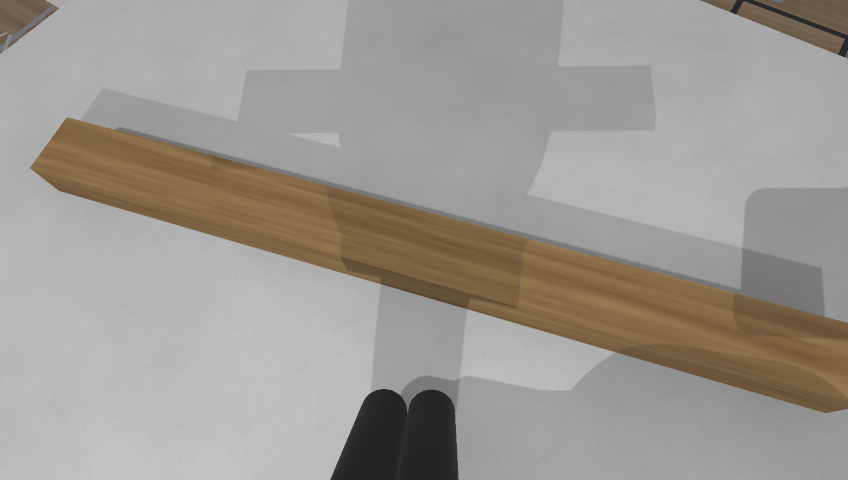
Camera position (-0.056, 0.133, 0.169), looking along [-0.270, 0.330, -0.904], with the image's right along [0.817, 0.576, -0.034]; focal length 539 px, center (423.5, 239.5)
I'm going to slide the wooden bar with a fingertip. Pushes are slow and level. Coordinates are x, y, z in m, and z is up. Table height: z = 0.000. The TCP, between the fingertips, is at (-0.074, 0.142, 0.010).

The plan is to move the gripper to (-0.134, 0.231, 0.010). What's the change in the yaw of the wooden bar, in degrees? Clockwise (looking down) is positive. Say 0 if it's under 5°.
-17
